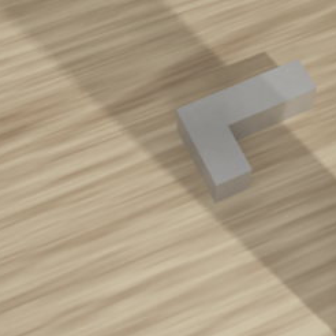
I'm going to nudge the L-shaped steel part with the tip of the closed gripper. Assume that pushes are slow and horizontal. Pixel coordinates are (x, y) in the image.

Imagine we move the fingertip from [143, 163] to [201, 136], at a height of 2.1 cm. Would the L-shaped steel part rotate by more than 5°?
No
